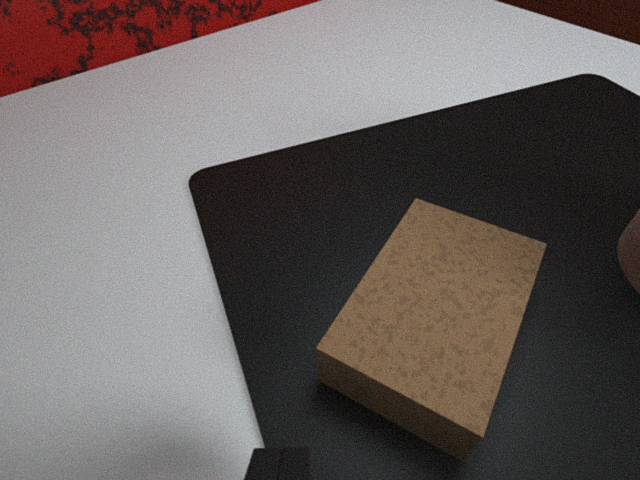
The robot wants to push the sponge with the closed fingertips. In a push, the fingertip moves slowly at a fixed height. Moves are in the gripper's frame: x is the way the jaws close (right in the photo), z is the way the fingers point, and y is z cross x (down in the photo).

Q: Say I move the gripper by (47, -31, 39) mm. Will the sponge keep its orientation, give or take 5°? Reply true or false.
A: true
